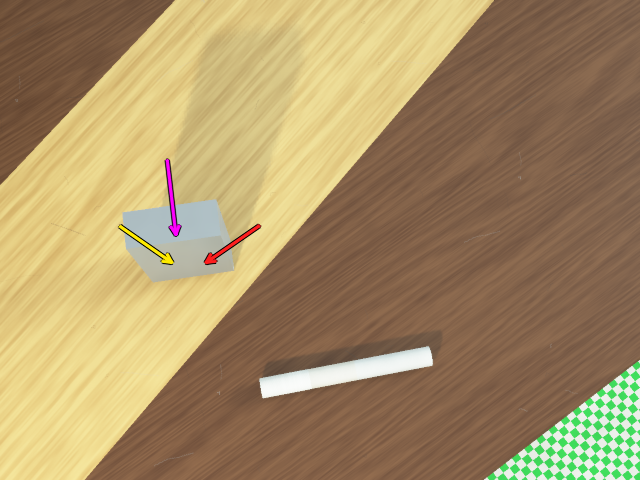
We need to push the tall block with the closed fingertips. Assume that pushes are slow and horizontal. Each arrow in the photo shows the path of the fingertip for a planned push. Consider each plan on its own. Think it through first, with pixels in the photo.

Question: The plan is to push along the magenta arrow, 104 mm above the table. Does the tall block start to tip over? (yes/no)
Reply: Center of mass: (182, 243)
Path: (167, 160) to (175, 234)
The push is 104 mm up, and the edge of the base is 14 mm past the center of mass.
Tipping takes table friction over about 0.1, and most tables have more.
Answer: yes

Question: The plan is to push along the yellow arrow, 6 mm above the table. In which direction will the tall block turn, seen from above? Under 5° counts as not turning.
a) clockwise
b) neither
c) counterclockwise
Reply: Center of mass: (182, 243)
Path: (120, 226) to (171, 262)
Looking along the push, its line passes 11 mm right of the center of mass.
Pushing on the right turns it counterclockwise.
Answer: c
